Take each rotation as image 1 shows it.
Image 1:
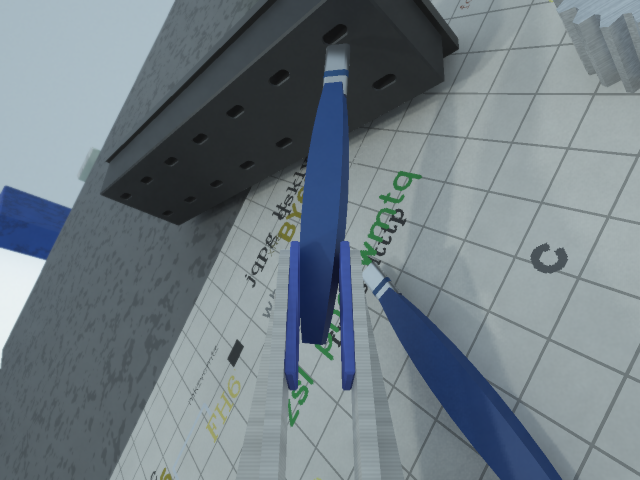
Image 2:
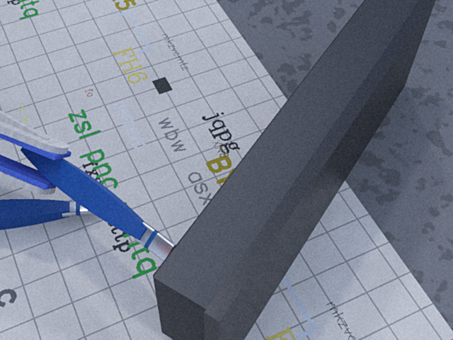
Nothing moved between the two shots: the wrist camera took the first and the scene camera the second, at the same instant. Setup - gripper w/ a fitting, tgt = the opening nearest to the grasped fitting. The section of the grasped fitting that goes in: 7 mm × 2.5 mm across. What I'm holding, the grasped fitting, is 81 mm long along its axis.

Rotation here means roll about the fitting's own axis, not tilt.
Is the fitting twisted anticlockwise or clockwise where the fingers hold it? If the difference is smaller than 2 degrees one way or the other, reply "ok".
anticlockwise
